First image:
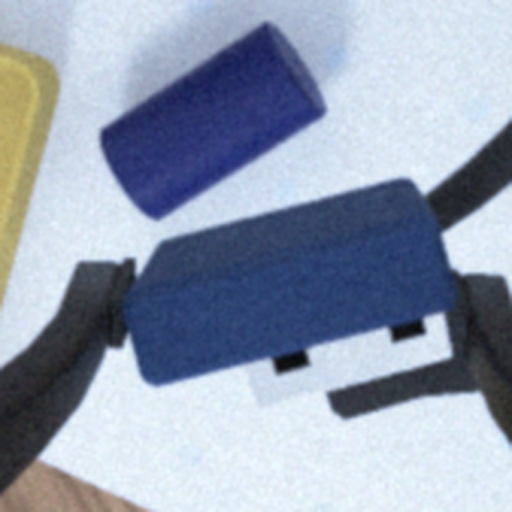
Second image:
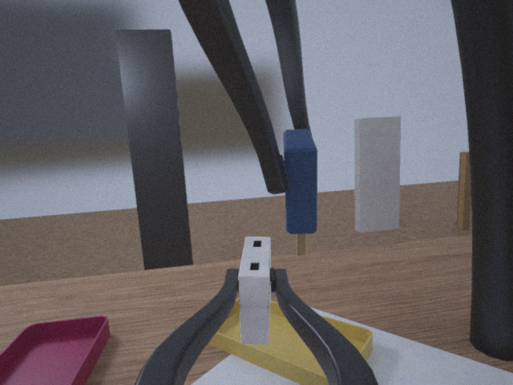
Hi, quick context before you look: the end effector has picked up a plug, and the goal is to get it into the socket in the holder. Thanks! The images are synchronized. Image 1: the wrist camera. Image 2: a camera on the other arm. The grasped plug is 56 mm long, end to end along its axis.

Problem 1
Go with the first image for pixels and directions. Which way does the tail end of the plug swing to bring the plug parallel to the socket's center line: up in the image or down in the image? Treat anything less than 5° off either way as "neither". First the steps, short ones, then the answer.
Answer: Tip at (294, 229)
50 mm back along its center line: (290, 293)
If it were straight, that would be at (293, 274)
The difference has a component of 19.5 px down in the image
At about 7.19 px/mm, that's 19.5 / 7.19 = 2.7 mm
Its tail end leans asin(2.7 / 50) = 3° that way, so its tip points up in the image
Final answer: neither
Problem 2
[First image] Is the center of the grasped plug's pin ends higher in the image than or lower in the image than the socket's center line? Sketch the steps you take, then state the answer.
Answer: Tip at (294, 229), socket at (348, 343)
Gap along the axis ≈ 5.5 mm
Pushed straight in, it lands at (294, 226)
Its miss has a component of 117.0 px up in the image
Scale that way ≈ 5.54 px/mm
Offset = 117.0 / 5.54 = 21.1 mm
Final answer: higher
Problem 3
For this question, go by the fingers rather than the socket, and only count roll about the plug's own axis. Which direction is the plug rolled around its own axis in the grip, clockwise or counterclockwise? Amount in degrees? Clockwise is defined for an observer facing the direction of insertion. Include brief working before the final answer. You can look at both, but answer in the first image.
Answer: Across its tip, its midline runs from (218, 249) to (371, 209)
Square in the fingers, that would run from (215, 227) to (373, 232)
So it's rolled about 17° counterclockwise
Final answer: counterclockwise, 17°
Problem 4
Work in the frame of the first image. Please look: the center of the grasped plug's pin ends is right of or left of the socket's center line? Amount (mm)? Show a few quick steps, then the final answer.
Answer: Tip at (294, 229), socket at (348, 343)
Gap along the axis ≈ 5.5 mm
Pushed straight in, it lands at (294, 226)
Its miss has a component of 53.7 px left
Scale that way ≈ 5.47 px/mm
Offset = 53.7 / 5.47 = 9.8 mm
Final answer: left, 9.8 mm
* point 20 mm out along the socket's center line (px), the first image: (353, 368)
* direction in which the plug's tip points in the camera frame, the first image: [0.02, 0.01, 1.00]
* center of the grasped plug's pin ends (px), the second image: (300, 242)
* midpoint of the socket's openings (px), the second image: (256, 254)
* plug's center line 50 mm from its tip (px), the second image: (298, 149)
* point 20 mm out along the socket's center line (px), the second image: (255, 220)
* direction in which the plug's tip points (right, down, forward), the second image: [0.06, 0.94, 0.35]
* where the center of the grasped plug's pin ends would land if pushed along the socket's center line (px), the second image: (299, 251)
